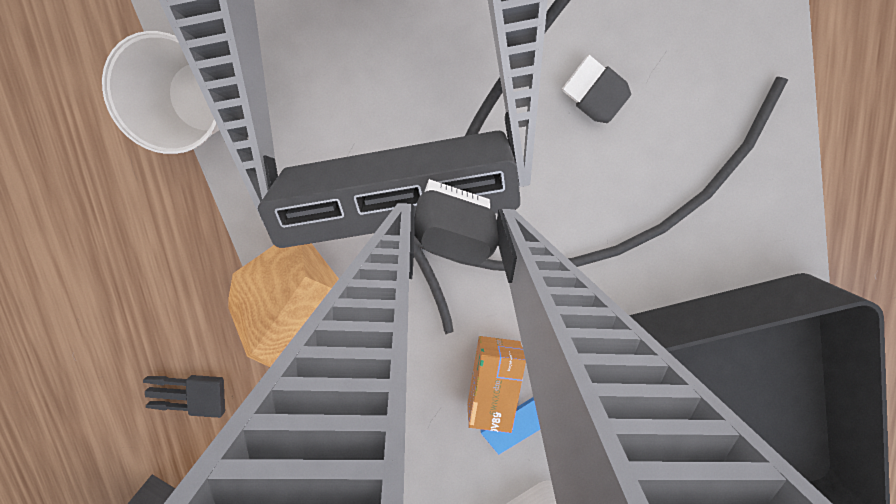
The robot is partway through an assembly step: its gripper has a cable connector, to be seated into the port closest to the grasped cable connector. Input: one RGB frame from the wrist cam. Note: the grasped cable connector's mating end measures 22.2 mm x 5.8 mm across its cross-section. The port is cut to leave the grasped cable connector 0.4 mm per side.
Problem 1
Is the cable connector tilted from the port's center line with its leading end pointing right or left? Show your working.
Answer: Leading end at (456, 196)
30 mm back along its center line: (455, 241)
If it were straight, that would be at (460, 241)
The difference has a component of 4.2 px left
At about 3.37 px/mm, that's 4.2 / 3.37 = 1.2 mm
Its rear end leans asin(1.2 / 30) = 2° that way, so its leading end points right
Final answer: Right
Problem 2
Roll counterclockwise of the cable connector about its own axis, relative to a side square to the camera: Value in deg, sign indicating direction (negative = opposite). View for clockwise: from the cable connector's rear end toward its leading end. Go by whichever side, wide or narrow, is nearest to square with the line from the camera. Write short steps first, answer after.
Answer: Across its leading end, its midline runs from (426, 186) to (486, 206)
Square to the camera, that would run from (424, 195) to (488, 196)
So it's rolled about 19° clockwise
Final answer: -19
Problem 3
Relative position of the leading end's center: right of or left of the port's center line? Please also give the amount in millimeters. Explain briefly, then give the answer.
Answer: Leading end at (456, 196), port at (470, 186)
Gap along the axis ≈ 5.0 mm
Pushed straight in, it lands at (456, 190)
Its miss has a component of 14.2 px left
Scale that way ≈ 2.81 px/mm
Offset = 14.2 / 2.81 = 5.1 mm
Final answer: 5.1 mm left
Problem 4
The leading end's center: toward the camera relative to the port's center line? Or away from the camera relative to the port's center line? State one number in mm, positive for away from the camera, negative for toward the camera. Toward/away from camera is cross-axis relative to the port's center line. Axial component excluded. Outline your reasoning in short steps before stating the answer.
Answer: Leading end at (456, 196), port at (470, 186)
Gap along the axis ≈ 5.0 mm
Pushed straight in, it lands at (456, 190)
Its miss has a component of 2.1 px away from the camera
Scale that way ≈ 2.55 px/mm
Offset = 2.1 / 2.55 = 0.8 mm
Final answer: 0.8
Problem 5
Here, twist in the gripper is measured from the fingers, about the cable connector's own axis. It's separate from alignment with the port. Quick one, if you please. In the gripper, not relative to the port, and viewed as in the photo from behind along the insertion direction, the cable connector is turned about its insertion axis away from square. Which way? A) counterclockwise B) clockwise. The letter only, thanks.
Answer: B
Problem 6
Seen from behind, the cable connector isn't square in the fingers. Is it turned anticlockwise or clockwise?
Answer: clockwise
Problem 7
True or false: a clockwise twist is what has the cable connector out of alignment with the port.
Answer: True
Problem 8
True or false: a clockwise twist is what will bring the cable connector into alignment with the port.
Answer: False
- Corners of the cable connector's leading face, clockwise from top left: (428, 179), (489, 199), (483, 212), (423, 193)
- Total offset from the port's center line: 5.1 mm
